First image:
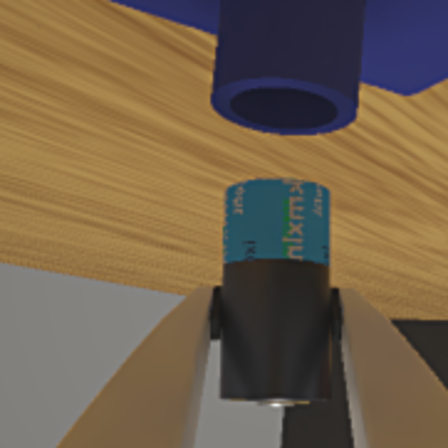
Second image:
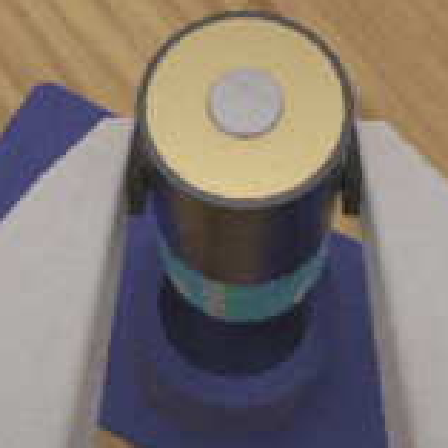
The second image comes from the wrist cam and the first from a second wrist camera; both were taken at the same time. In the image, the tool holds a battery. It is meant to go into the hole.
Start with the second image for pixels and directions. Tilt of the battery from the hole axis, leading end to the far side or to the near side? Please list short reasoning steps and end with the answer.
Leading end at [243, 239]
50 mm back along its center line: [245, 105]
If it were straight, that would be at [276, 96]
The difference has a component of 14.9 px to the near side
At about 7.56 px/mm, that's 14.9 / 7.56 = 2.0 mm
Its rear end leans asin(2.0 / 50) = 2° that way, so its leading end points to the far side
Answer: Far side
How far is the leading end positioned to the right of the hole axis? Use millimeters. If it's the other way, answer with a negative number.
-0.9
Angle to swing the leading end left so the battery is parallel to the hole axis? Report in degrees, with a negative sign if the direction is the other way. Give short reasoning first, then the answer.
Leading end at [243, 239]
50 mm back along its center line: [245, 105]
If it were straight, that would be at [276, 96]
The difference has a component of 28.6 px left
At about 8.43 px/mm, that's 28.6 / 8.43 = 3.4 mm
Its rear end leans asin(3.4 / 50) = 4° that way, so its leading end points right
Answer: 4
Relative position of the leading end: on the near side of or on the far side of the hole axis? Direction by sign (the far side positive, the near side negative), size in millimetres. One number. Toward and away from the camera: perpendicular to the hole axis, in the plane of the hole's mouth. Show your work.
The second image: leading end at [243, 239], hole at [235, 300]
The first image: leading end at [277, 192], hole at [284, 109]
Let g be the gap along the axis, d the offset away from the second image's camera, and s the offset to the right in the second image
s ≈ -0.9 mm
In the second image it looks 9.4 mm out along the axis: 0.3 g + 0.96 d + 0.01 s = 9.4
In the first image it looks 19.8 mm out along the axis: 0.93 g + 0.36 d - 0.07 s = 19.8
Solving: g = 19.8 mm, d = 3.6 mm
Answer: 3.6
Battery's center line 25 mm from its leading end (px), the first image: [276, 293]
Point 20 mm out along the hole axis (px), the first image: [276, 189]
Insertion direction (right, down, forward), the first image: [0.08, -0.99, 0.14]
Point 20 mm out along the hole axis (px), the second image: [244, 262]
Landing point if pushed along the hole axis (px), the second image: [234, 278]
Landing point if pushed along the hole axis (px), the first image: [284, 115]
